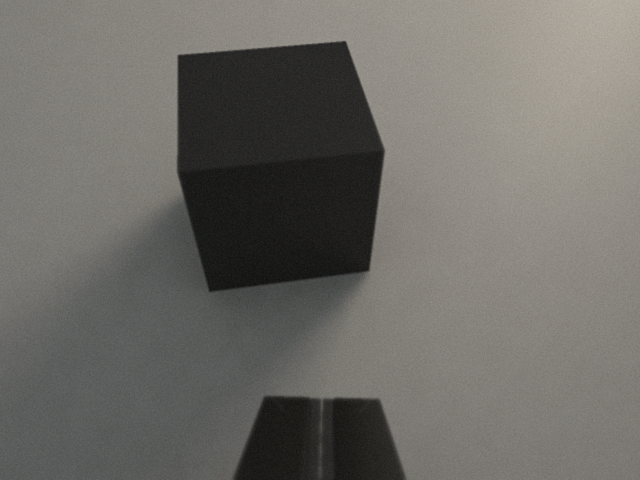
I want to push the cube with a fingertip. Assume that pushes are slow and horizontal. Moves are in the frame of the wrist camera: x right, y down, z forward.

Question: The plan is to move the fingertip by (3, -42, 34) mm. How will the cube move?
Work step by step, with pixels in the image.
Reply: The push goes from (320, 462) to (334, 217).
In the image, it goes mostly up.
The center of mass is at (277, 167). Projected to the push's height, it's at (279, 194).
The push's line passes right of the center of mass.
Pushing up, right of the center of mass, turns it counterclockwise.
Answer: It slides, and turns counterclockwise by about 15° (seen from above).
